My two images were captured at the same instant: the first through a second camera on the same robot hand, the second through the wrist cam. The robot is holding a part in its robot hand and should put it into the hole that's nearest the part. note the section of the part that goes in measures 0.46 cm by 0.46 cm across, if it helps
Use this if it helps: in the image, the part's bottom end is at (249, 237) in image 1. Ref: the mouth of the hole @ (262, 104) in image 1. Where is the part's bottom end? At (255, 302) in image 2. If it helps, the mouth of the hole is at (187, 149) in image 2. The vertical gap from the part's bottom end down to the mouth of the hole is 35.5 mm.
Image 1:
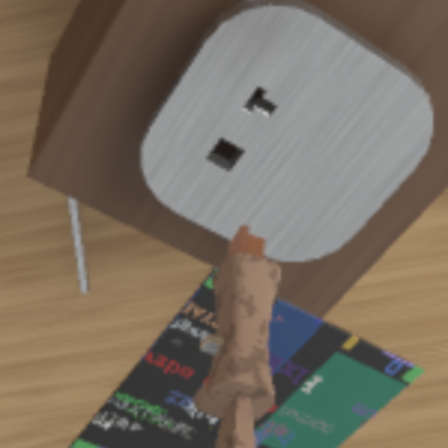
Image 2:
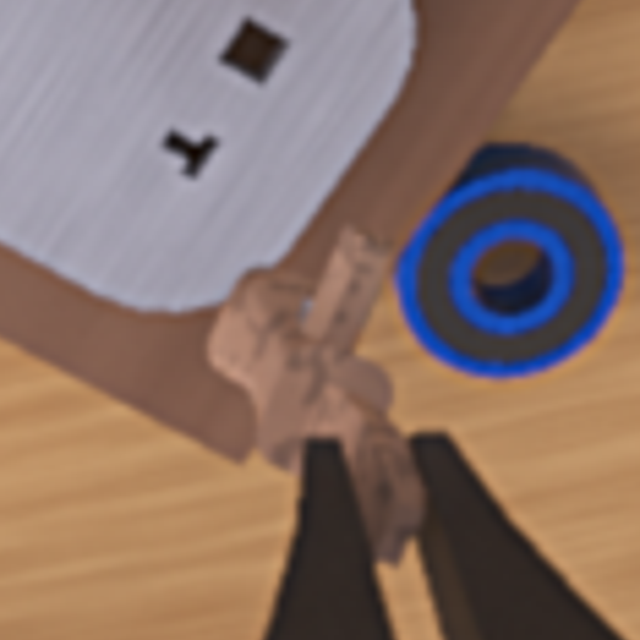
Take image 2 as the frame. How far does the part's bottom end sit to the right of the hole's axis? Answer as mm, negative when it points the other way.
3.8

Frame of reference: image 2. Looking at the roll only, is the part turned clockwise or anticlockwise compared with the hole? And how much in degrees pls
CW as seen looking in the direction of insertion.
Unclear from this view: probably between 2.0 degrees anticlockwise and 32.0 degrees anticlockwise. A closer look or another angle would help.

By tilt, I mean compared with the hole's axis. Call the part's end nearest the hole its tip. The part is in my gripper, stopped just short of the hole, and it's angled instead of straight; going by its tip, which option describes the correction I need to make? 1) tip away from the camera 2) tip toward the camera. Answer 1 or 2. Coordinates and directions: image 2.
2

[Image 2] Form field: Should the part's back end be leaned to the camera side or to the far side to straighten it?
The back end should be leaned 9.7° to the far side.

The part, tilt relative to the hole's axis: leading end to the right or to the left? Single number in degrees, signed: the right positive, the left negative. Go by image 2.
-6.8

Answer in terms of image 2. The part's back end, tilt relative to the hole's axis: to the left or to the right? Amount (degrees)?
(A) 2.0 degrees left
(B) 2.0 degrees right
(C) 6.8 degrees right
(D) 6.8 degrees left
C
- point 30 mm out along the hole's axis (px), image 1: (271, 208)
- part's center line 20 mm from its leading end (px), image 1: (241, 345)
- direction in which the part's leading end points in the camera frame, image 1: [0.06, -0.86, 0.50]
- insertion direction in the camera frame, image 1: [-0.03, -0.76, 0.65]
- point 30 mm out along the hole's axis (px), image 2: (207, 287)
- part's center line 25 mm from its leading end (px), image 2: (313, 395)
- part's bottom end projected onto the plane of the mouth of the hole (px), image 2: (224, 137)
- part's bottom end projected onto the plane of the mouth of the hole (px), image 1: (241, 110)

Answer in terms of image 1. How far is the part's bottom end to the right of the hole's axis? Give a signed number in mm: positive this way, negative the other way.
-3.8
